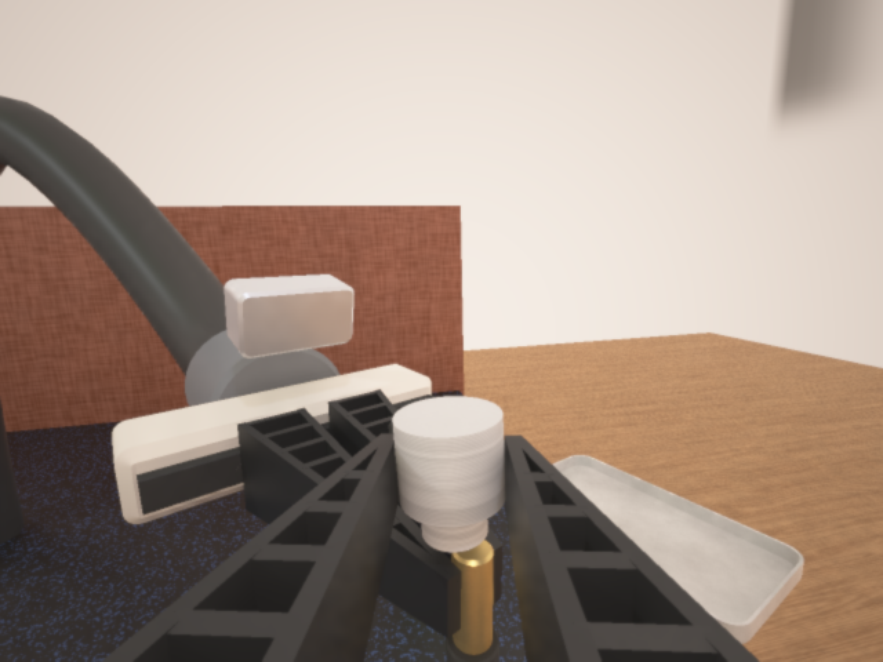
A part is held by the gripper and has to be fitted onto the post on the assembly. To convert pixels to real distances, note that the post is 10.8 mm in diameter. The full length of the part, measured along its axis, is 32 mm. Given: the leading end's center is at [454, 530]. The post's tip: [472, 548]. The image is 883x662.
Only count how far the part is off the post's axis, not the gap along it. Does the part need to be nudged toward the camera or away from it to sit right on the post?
Toward it
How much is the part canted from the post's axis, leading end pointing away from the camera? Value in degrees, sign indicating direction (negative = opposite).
-1
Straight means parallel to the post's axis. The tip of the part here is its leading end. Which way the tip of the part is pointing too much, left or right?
It points too much to the right.
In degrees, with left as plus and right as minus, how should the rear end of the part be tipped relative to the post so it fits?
-3°
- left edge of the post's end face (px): [455, 547]
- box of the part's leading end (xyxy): [422, 510, 487, 553]
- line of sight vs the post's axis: 52°
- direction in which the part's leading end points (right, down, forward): [0.06, 0.98, 0.17]
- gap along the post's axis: 4 mm
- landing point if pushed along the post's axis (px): [455, 542]
